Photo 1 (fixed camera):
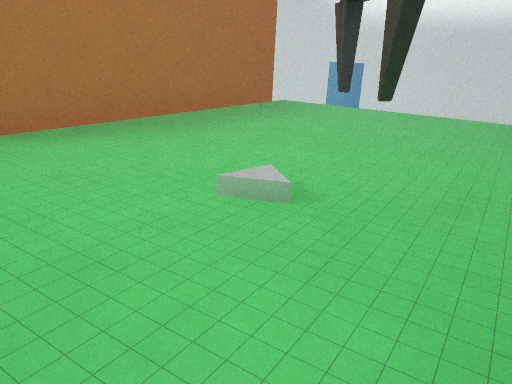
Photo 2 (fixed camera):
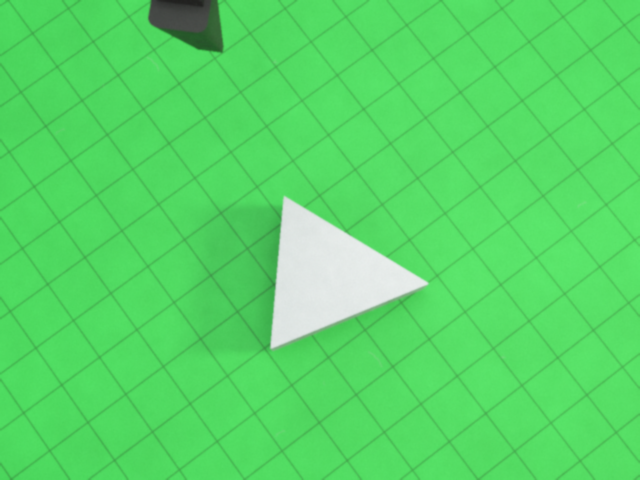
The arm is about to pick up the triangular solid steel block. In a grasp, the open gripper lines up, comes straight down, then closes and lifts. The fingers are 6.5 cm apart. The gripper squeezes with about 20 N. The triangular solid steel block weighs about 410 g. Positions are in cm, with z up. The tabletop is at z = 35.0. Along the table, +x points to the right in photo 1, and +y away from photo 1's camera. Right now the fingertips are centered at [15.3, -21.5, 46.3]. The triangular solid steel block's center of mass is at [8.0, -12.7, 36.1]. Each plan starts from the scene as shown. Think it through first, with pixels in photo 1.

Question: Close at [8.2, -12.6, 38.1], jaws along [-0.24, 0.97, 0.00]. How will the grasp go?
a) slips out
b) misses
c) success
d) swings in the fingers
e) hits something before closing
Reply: Open fingertips: [254, 157] and [270, 174]
Their height above the table: 3.1 cm
Way in: clear.
Between the pads: nothing. They close 0.8 cm short of it.
Answer: b

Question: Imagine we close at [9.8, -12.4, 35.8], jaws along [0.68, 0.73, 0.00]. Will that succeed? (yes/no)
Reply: Open fingertips: [255, 193] and [294, 180]
Their height above the table: 0.8 cm
Way in: a finger hits the triangular solid steel block at [253, 178].
Answer: no

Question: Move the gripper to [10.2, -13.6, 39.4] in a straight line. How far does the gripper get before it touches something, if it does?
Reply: Path of the gripper's tip: [361, 96] to [282, 156]
Height above the table: 11.3 cm to 4.4 cm
Nothing is in the way.
Answer: All the way
